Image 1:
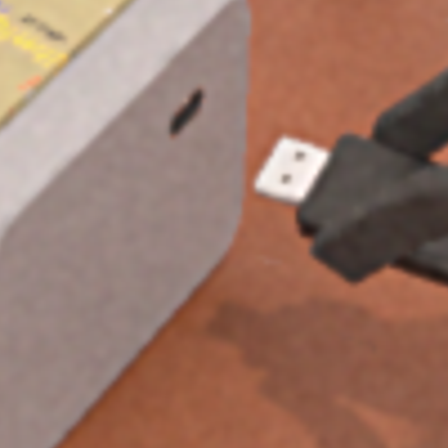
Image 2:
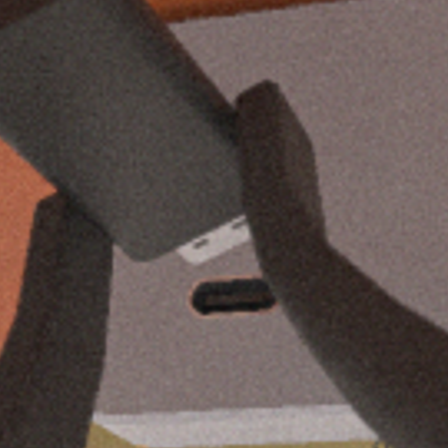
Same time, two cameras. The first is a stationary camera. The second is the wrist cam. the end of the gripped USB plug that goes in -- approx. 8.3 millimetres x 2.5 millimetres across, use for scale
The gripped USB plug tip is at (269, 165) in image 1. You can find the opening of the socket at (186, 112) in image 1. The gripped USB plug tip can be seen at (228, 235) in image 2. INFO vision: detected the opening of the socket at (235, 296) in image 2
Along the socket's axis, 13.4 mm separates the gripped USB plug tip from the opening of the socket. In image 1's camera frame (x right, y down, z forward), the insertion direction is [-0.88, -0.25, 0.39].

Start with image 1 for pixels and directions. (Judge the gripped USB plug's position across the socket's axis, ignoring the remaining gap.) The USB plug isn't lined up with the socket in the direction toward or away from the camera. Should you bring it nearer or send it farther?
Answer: Farther
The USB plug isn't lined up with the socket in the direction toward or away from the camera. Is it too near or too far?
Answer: Too near
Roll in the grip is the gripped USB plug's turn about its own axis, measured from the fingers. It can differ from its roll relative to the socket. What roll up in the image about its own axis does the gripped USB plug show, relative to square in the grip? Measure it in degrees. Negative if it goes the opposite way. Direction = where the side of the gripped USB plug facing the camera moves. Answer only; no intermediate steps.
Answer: 0
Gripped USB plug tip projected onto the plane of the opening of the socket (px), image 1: (168, 136)
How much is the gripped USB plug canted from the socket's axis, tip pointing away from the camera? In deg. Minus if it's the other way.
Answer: +1
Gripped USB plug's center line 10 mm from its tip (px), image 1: (344, 190)
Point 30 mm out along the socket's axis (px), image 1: (413, 175)
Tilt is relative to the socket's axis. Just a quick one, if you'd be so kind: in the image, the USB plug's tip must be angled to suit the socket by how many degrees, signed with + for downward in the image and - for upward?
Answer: +3°
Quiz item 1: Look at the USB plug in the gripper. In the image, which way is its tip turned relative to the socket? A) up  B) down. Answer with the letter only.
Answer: A
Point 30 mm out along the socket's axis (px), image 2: (93, 182)
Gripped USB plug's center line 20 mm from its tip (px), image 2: (140, 141)
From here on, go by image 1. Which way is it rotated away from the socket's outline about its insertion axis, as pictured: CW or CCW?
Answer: CCW
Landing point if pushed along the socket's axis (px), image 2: (284, 283)
